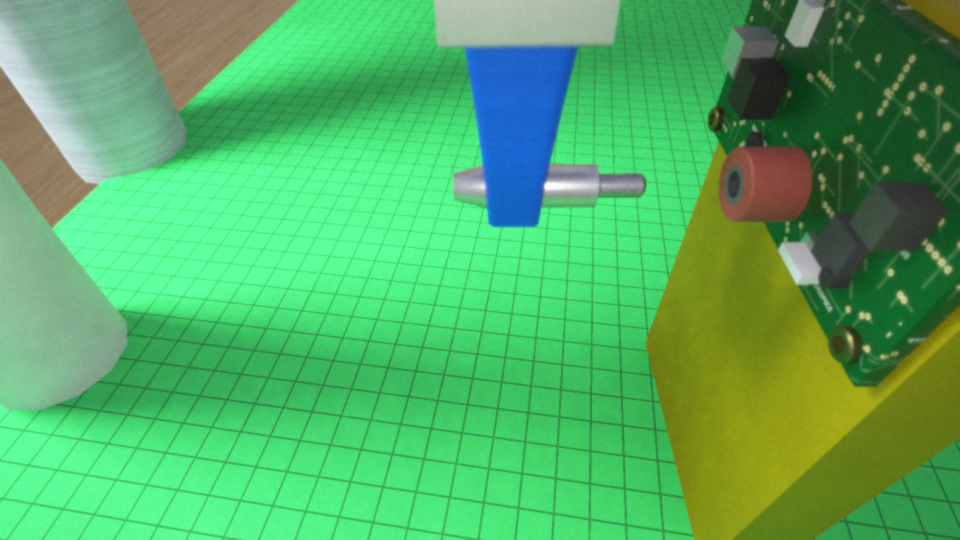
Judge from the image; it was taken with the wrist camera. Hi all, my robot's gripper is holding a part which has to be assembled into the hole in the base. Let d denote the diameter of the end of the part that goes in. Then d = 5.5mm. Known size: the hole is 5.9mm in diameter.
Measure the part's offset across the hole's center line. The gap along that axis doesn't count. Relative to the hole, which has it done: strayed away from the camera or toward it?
away
